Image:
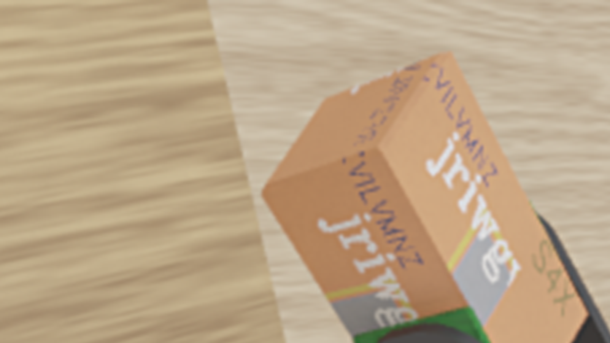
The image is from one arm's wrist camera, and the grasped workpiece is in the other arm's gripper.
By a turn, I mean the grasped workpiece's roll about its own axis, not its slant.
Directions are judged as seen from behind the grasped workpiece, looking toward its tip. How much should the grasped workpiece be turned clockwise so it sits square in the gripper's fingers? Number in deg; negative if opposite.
5
